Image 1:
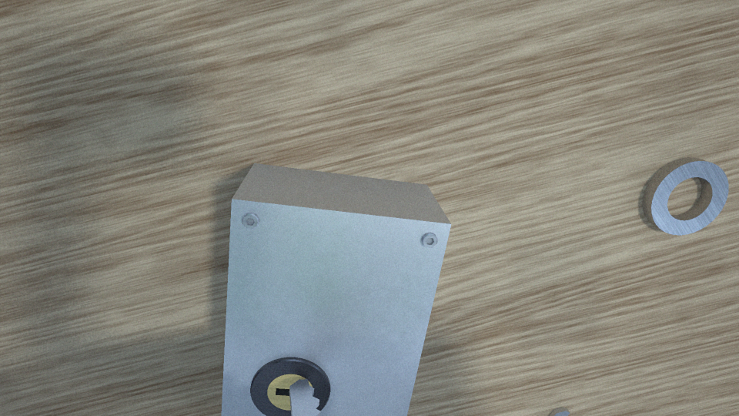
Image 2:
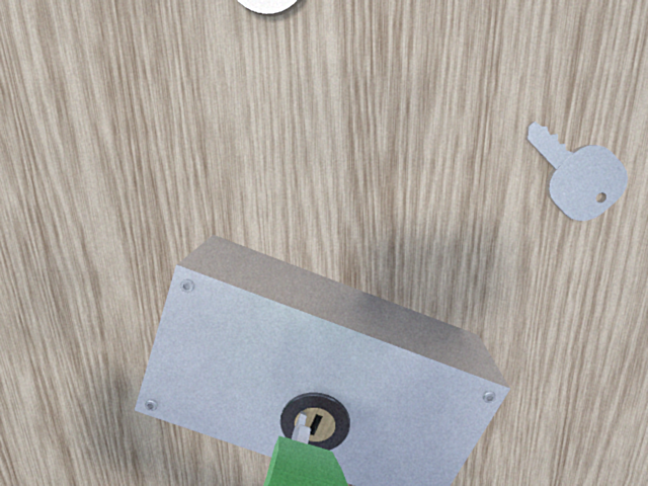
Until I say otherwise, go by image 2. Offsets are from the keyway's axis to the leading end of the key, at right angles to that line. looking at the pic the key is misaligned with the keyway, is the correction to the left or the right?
to the right
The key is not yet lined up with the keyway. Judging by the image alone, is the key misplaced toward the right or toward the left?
Toward the left
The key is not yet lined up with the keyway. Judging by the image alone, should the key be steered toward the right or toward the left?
Toward the right
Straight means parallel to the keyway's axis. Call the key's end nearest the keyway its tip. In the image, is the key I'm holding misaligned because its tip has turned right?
Yes
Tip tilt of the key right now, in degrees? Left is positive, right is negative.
-3°
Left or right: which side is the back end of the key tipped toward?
Left
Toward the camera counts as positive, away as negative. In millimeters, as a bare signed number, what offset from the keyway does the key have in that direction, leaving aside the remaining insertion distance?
4.8
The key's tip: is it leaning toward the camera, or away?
away
